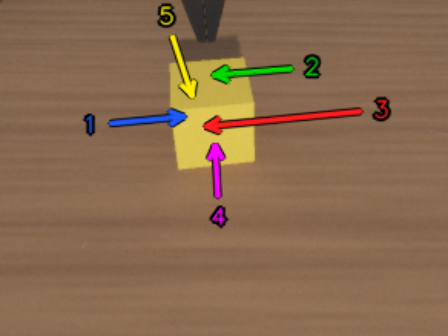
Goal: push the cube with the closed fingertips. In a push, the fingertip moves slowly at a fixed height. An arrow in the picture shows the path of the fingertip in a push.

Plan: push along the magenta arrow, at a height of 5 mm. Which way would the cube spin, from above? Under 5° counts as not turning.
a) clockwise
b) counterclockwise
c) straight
c
